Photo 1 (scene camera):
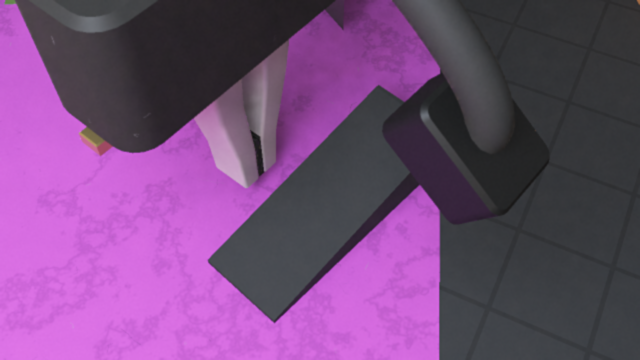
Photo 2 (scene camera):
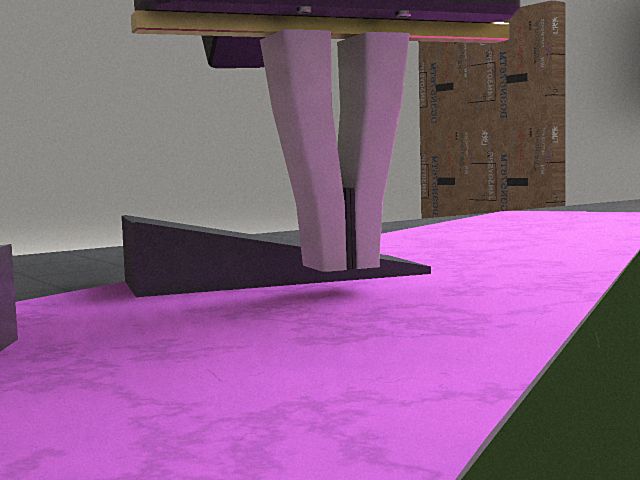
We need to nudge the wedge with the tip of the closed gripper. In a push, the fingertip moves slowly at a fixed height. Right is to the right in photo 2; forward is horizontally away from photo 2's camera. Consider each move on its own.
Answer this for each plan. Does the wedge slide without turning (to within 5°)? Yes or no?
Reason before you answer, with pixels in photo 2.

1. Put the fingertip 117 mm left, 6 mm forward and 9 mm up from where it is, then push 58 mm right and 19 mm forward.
Center of mass: (238, 257)
Path: (4, 247) to (178, 237)
Looking along the push, its line passes 1 mm right of the center of mass.
That leaves almost no lever to turn it.
Answer: Yes

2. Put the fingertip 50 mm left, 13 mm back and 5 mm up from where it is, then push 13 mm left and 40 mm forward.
Center of mass: (238, 257)
Path: (188, 261) to (170, 249)
Looking along the push, its line passes 25 mm left of the center of mass.
Pushing on the left turns it clockwise.
Answer: No

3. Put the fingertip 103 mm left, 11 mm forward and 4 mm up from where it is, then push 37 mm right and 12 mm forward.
Center of mass: (238, 257)
Path: (48, 260) to (159, 253)
The line of the push goes through the center of mass.
That leaves almost no lever to turn it.
Answer: Yes
